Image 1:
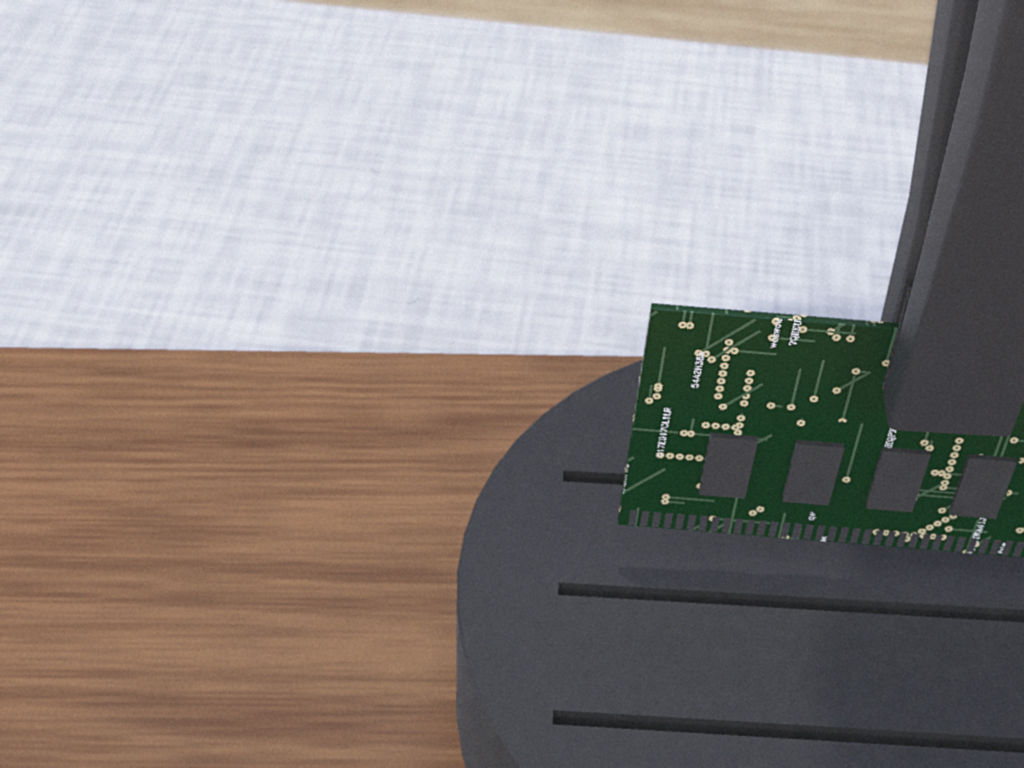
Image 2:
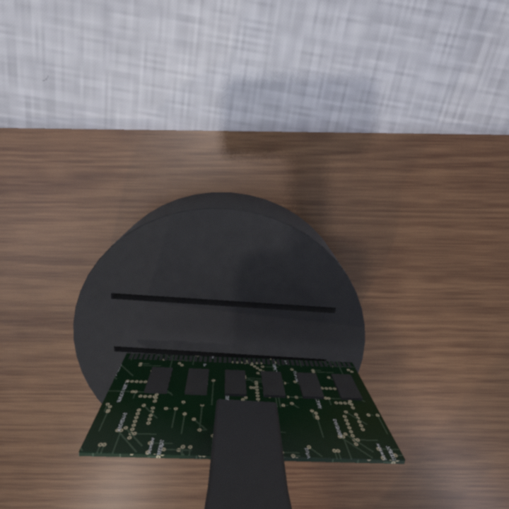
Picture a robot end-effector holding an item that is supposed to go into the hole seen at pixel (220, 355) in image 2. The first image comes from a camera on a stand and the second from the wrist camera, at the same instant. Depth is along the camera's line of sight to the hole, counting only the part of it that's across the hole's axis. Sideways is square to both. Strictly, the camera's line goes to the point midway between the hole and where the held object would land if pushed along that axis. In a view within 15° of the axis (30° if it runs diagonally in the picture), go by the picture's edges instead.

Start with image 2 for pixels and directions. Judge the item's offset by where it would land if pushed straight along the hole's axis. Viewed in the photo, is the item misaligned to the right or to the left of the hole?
Right
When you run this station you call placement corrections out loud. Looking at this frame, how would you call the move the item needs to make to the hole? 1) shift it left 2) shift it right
1
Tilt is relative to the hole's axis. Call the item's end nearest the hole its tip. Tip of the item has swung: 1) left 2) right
1
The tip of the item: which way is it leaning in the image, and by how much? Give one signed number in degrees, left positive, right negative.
2°
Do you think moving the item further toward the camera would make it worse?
Yes
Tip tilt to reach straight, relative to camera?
3° toward the camera.
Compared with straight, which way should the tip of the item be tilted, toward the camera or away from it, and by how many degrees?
Toward the camera, 3°
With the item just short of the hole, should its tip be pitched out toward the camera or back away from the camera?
Out toward the camera
